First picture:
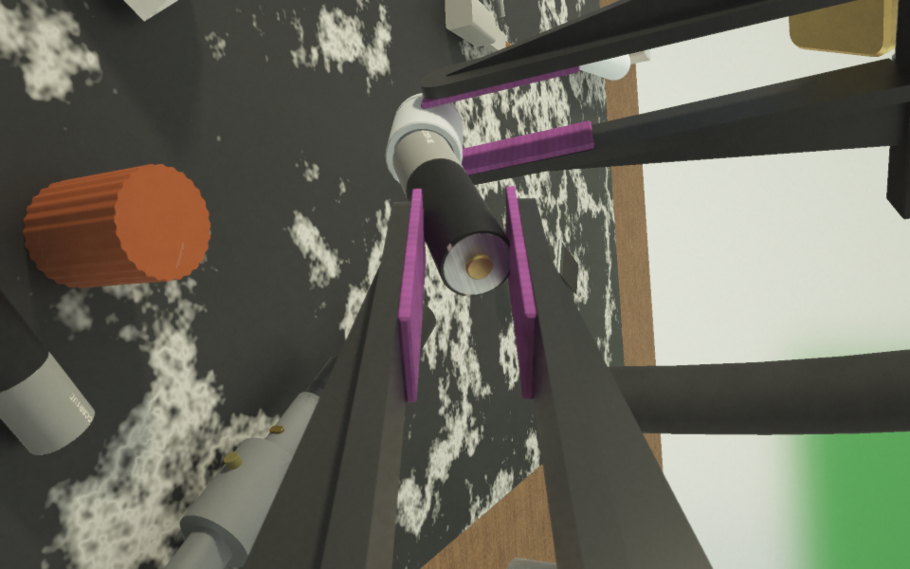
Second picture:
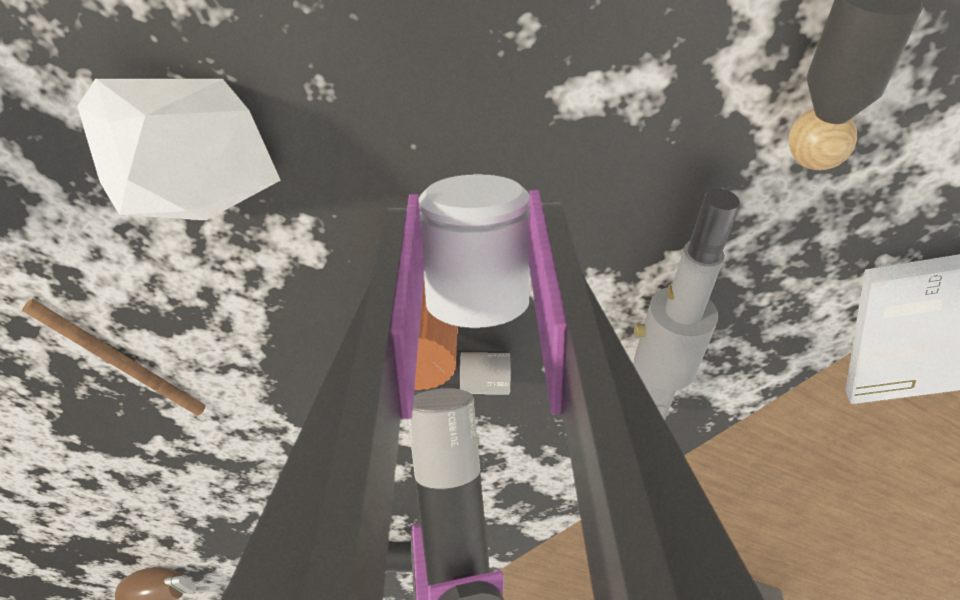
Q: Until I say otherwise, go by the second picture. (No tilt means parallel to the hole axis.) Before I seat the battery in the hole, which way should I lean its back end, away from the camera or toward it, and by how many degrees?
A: Away from the camera, by 15.5 degrees.
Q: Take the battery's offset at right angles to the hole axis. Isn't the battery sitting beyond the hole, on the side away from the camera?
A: No
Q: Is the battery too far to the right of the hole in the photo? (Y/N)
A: N
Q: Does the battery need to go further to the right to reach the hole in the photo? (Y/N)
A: Y
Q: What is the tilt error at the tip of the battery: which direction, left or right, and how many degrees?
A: Left, 2.7°
